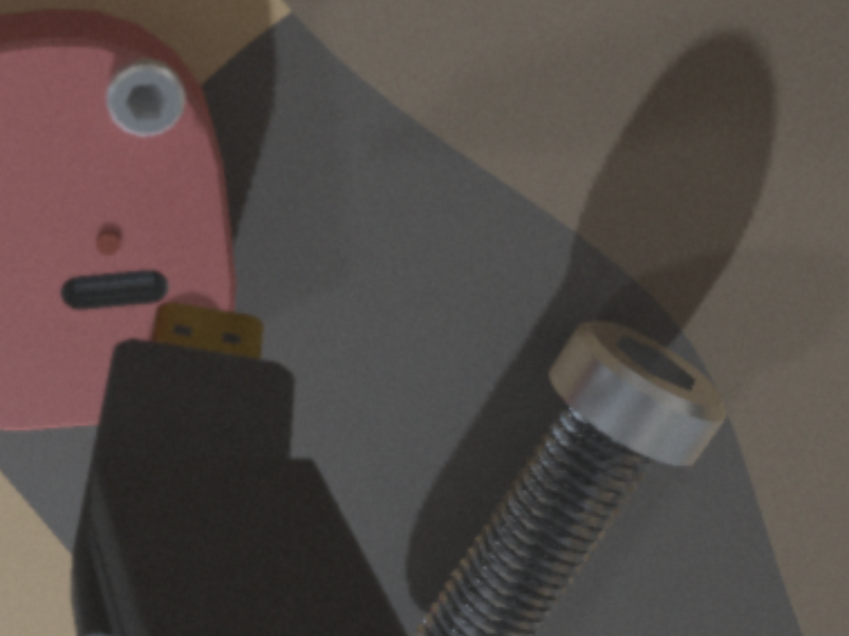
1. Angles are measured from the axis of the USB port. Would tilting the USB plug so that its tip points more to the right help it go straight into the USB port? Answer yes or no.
no
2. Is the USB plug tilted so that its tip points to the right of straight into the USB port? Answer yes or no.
yes
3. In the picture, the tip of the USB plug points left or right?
right
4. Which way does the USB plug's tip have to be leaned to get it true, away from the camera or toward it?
Away
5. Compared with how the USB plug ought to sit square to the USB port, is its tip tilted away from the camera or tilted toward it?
Toward it
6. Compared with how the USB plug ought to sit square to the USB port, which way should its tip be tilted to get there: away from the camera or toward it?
Away from the camera
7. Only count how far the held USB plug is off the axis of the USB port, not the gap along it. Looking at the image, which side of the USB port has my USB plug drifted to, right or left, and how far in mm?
Right, 7 mm
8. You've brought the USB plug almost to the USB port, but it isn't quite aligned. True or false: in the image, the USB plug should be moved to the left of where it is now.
True
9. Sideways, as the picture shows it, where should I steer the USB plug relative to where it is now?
Further left
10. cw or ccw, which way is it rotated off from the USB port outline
cw
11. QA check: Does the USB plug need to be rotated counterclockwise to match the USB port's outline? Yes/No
Yes
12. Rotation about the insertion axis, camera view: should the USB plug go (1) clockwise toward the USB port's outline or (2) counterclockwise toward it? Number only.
2
